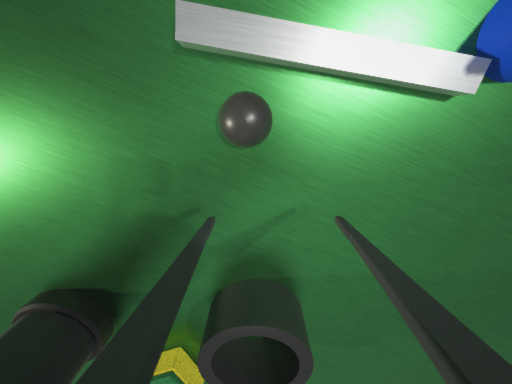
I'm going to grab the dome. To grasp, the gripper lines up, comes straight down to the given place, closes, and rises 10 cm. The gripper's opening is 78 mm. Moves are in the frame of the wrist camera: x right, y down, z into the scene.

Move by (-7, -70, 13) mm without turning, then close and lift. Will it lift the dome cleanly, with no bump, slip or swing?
Yes.

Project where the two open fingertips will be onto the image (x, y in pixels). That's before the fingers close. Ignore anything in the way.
(209, 118) and (318, 117)

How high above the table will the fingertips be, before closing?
3 mm

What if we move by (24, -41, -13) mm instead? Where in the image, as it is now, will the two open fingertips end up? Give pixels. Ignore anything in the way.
(251, 152) and (384, 151)

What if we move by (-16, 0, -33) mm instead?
(170, 227) and (328, 227)
